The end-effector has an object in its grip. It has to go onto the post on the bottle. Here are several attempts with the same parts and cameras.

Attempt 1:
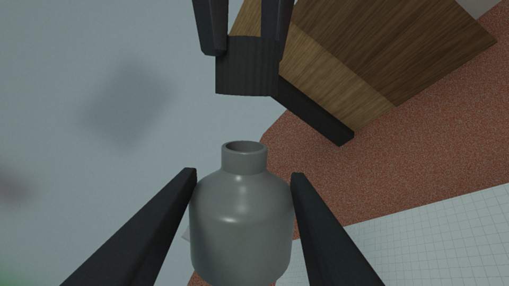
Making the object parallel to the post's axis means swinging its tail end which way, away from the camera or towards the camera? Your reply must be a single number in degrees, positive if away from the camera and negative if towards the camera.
0
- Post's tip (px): [244, 146]
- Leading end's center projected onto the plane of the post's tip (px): [244, 146]

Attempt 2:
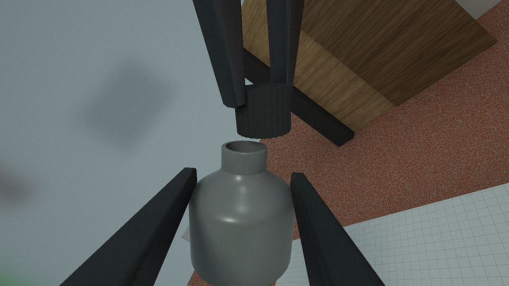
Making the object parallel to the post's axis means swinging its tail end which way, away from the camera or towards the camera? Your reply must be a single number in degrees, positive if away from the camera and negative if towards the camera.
6
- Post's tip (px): [244, 146]
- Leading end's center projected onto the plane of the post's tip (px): [263, 141]

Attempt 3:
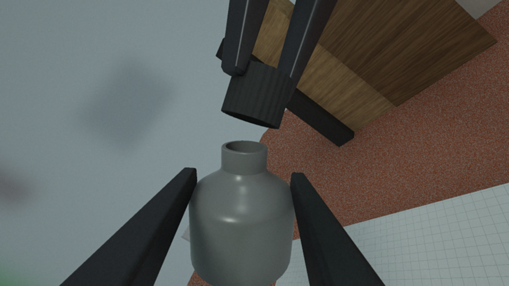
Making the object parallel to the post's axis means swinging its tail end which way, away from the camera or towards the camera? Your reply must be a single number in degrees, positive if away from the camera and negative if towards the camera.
-15
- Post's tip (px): [244, 146]
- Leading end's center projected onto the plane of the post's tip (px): [249, 147]

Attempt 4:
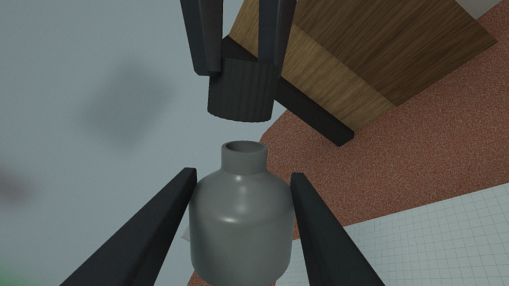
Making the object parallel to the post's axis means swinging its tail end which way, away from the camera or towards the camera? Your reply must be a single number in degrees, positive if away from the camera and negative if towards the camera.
5
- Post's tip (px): [244, 146]
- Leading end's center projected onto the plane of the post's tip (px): [238, 149]

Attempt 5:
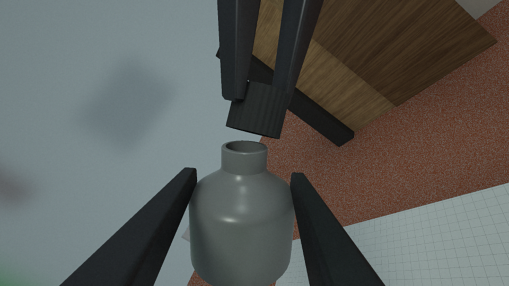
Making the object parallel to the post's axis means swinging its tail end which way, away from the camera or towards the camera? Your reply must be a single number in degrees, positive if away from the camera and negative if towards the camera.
-14
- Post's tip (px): [244, 146]
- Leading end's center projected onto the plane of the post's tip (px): [252, 143]

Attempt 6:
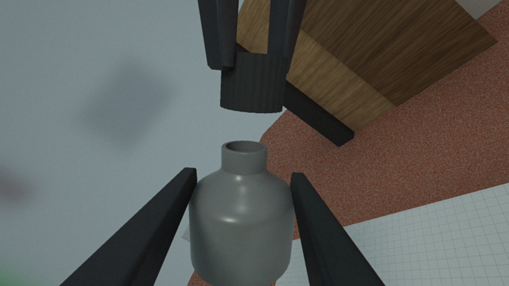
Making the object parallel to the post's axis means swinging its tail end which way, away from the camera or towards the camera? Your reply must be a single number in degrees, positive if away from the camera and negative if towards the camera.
2
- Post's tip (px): [244, 146]
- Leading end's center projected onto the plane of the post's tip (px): [249, 147]

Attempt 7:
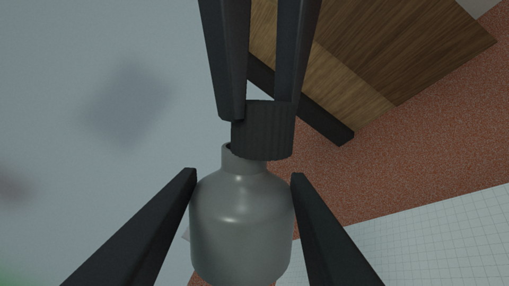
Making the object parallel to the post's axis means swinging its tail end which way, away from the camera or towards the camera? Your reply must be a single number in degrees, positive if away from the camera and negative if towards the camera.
0
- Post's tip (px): [244, 146]
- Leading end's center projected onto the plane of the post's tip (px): [261, 151]

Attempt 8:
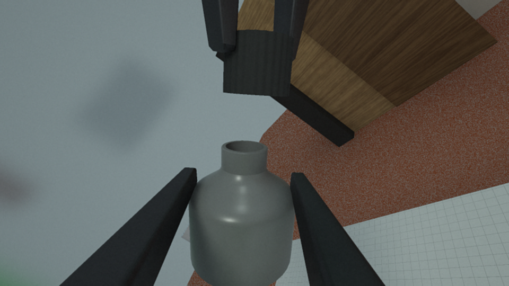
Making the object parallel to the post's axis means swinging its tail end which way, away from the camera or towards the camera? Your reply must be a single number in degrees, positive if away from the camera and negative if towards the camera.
-1
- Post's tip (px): [244, 146]
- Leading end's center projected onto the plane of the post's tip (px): [253, 150]
